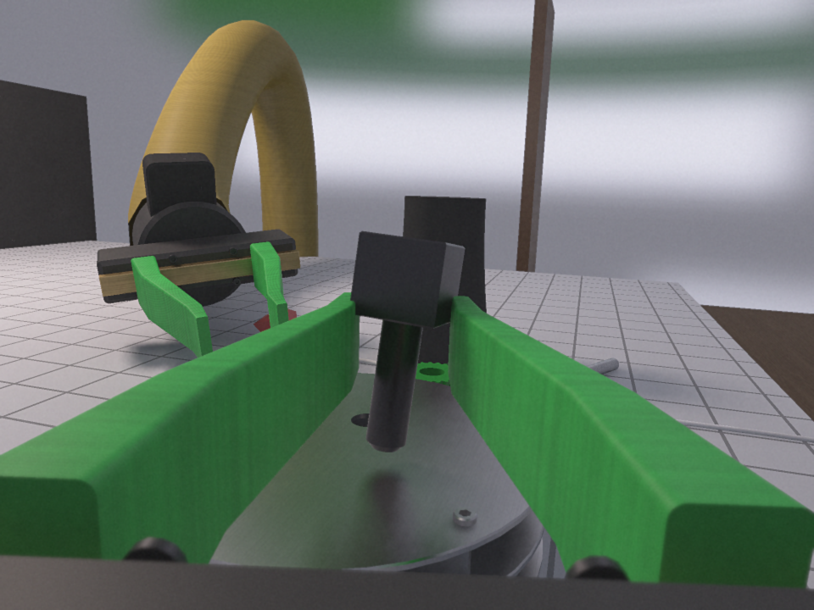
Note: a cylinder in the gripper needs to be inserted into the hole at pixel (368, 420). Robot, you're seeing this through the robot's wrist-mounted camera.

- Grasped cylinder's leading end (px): (384,447)
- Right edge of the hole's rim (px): (386,420)
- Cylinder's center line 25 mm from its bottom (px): (398,356)
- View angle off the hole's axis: 67°
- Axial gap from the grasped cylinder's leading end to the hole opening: 0.0044 m
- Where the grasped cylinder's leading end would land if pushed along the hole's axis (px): (384,463)
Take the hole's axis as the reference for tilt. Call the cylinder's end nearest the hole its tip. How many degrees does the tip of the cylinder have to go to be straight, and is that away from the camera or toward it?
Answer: 6°, away from the camera
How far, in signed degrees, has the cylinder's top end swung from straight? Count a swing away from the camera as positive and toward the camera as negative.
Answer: +6°
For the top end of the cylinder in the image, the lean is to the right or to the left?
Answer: right
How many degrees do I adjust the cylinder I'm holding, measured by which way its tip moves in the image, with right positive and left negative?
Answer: 7°
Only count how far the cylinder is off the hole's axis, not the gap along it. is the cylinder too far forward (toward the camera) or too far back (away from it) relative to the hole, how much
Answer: too far forward, 29.3 mm
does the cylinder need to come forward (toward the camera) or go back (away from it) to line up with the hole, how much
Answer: back, 29.3 mm
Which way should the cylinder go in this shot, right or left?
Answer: It should go left.
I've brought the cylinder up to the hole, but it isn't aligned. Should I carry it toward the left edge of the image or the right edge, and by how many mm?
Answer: The left edge, 4.9 mm
